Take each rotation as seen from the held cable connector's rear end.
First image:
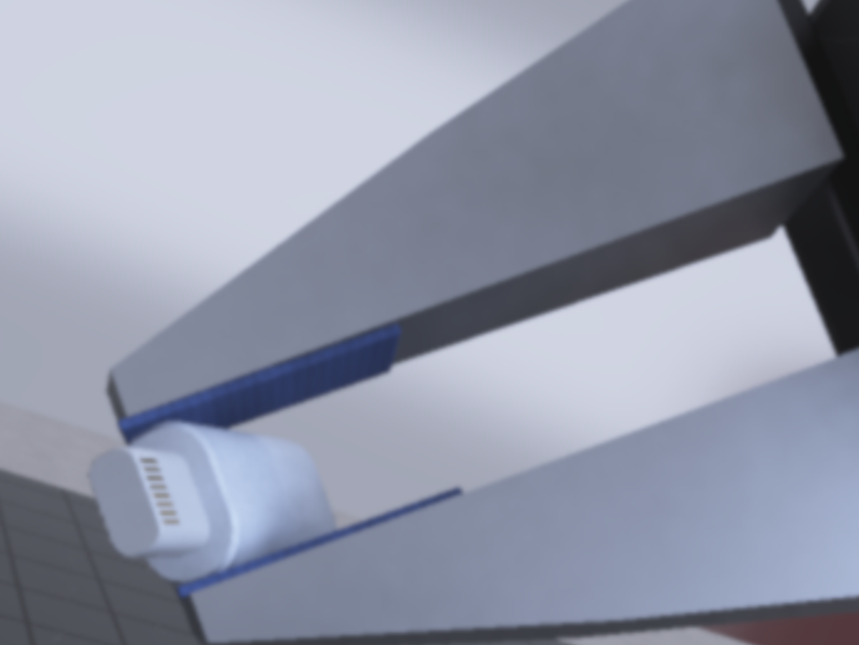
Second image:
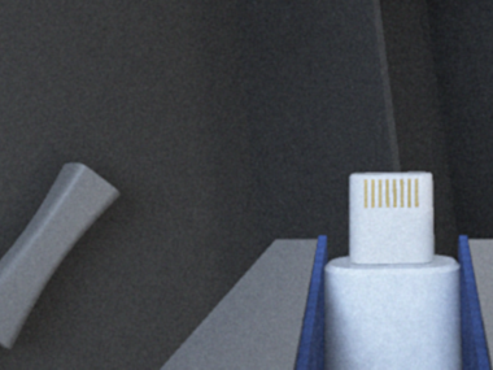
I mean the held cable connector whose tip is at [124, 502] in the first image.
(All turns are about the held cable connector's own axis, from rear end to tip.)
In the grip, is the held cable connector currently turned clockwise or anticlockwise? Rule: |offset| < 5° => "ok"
ok
